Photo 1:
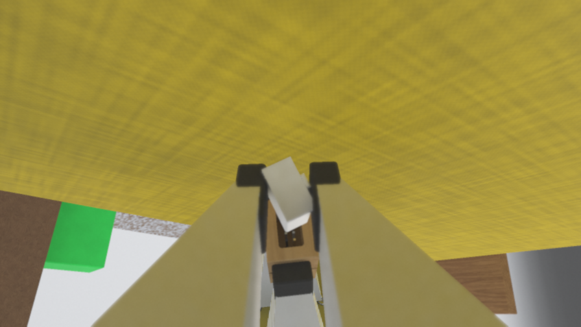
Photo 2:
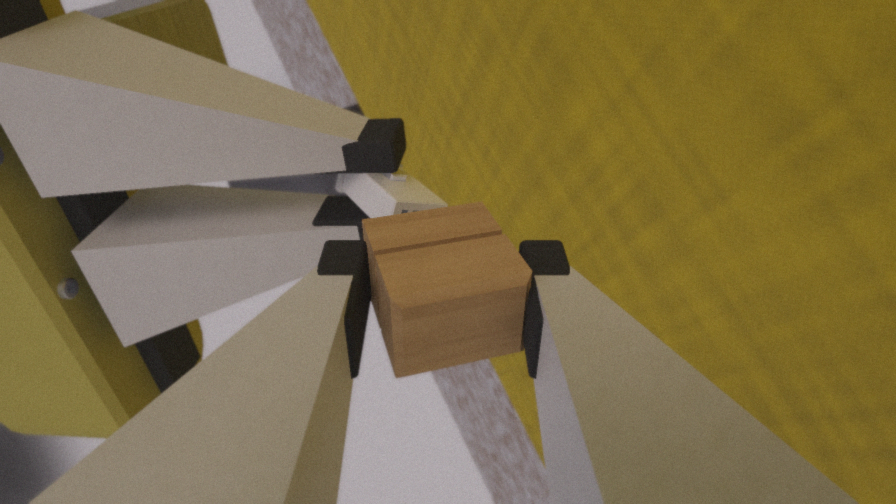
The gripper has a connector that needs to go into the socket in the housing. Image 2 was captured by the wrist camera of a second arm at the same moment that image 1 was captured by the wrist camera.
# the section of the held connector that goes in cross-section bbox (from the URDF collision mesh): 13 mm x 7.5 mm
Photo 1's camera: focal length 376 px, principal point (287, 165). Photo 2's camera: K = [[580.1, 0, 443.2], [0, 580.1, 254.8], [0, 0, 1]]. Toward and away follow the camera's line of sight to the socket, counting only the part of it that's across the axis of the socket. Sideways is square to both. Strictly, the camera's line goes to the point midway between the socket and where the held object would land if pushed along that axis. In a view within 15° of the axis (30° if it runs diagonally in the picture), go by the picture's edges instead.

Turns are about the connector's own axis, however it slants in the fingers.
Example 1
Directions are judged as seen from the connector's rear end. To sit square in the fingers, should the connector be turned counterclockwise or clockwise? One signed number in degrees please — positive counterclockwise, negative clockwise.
-24.4
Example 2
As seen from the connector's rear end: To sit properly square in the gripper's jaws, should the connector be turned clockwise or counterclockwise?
Clockwise
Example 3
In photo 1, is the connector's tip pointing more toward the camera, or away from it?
Away
